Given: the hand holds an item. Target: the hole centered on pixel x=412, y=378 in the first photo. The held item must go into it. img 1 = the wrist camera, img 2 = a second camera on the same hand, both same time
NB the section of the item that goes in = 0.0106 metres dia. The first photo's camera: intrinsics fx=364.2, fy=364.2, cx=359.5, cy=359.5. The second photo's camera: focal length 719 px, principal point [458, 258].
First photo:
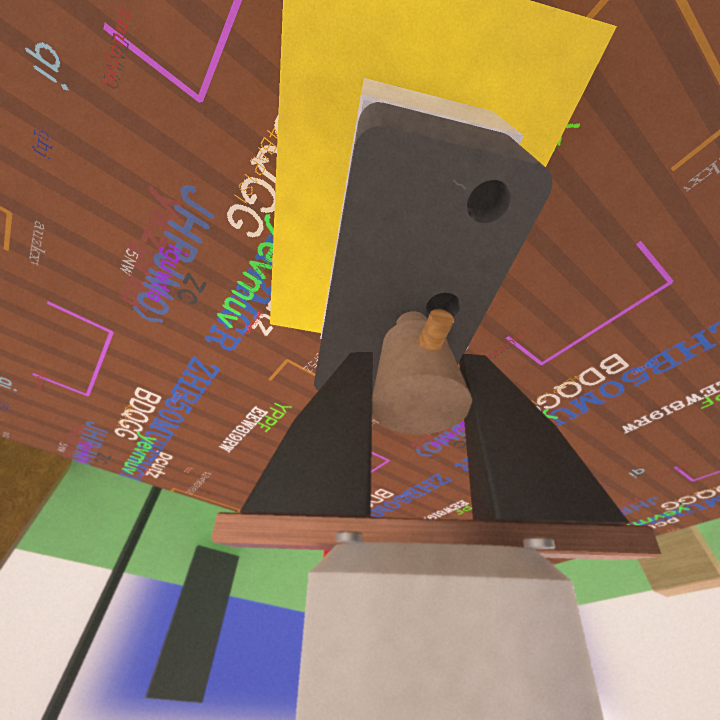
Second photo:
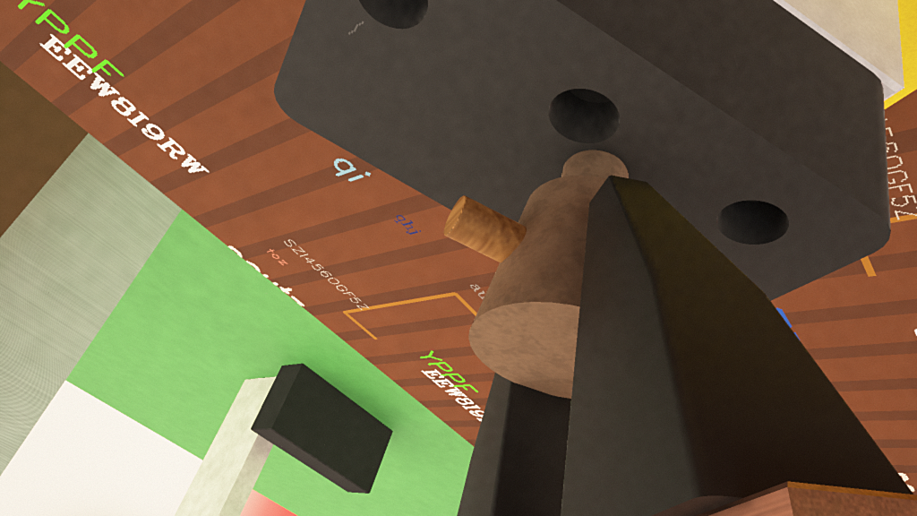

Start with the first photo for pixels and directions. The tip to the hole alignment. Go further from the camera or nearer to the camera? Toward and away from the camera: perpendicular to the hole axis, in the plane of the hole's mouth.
further
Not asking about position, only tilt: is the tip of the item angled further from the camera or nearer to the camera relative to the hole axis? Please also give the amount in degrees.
nearer, 4 degrees
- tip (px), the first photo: [411, 323]
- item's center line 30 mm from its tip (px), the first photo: [419, 394]
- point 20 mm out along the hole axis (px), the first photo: [416, 420]
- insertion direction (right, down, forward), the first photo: [0.03, -0.68, 0.73]
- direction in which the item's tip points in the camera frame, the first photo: [0.03, -0.73, 0.69]
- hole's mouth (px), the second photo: [752, 223]
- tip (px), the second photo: [595, 171]
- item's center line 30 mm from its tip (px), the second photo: [568, 329]
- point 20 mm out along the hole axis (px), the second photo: [743, 325]
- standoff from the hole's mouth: 0.5 mm
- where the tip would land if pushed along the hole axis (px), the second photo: [596, 169]
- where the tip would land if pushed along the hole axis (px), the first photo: [411, 322]
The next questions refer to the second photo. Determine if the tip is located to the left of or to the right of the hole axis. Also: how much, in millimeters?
left, 25.6 mm
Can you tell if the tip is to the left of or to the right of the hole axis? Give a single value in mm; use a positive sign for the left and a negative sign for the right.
25.6
